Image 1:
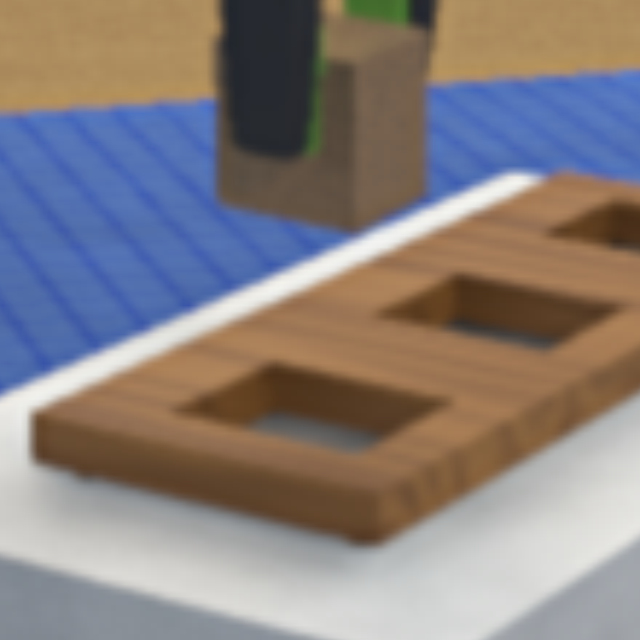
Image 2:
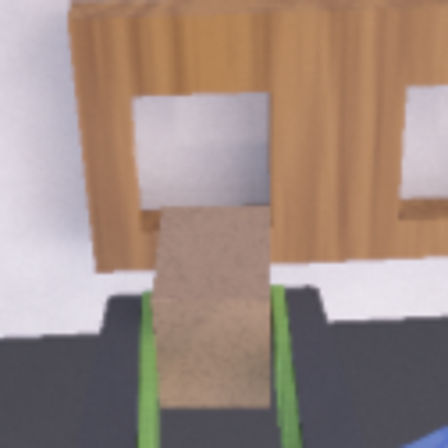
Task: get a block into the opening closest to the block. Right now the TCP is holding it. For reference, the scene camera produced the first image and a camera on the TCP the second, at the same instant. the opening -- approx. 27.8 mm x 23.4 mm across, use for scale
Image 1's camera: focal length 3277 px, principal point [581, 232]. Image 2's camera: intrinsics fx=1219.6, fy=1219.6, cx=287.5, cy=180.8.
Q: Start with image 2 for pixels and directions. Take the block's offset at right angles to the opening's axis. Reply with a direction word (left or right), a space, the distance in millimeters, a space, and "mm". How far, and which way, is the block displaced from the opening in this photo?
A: right 1.7 mm

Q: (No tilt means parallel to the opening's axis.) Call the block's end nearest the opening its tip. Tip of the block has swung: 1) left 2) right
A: 2
